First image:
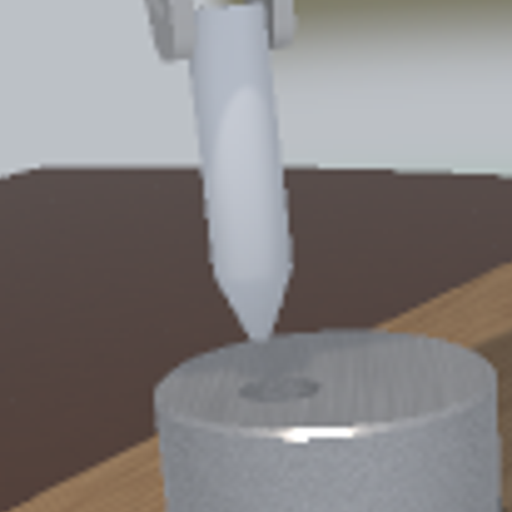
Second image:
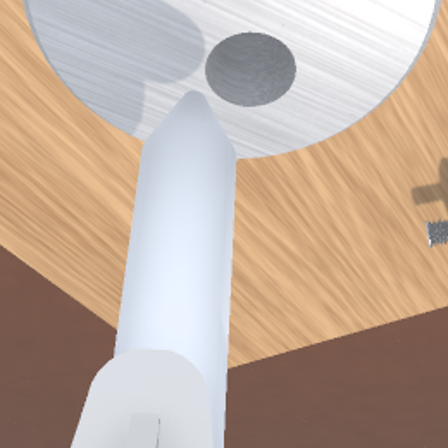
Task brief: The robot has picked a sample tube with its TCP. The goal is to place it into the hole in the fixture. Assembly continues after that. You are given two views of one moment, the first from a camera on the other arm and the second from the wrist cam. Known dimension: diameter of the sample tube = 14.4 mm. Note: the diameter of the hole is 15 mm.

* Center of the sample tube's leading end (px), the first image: [260, 338]
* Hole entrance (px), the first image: [279, 389]
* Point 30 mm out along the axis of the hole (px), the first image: [265, 226]
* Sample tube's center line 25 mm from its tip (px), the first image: [246, 205]
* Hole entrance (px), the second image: [250, 71]
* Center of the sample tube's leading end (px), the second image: [194, 99]
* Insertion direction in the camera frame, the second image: [0.04, -0.84, 0.54]
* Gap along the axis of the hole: 7.5 mm
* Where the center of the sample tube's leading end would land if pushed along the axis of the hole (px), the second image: [196, 68]
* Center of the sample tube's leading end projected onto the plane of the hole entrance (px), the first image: [263, 377]

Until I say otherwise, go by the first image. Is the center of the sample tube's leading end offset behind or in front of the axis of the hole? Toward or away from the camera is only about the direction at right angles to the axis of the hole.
Behind

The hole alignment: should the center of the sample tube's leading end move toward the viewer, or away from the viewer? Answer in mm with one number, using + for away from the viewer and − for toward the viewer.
-8.4

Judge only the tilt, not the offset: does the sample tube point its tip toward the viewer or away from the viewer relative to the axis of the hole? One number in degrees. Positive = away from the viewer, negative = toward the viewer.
-0.4

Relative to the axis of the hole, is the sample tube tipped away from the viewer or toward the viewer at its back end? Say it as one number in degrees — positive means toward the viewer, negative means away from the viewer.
-0.4

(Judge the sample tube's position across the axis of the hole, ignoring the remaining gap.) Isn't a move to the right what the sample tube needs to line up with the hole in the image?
Yes

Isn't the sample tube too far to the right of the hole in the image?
No
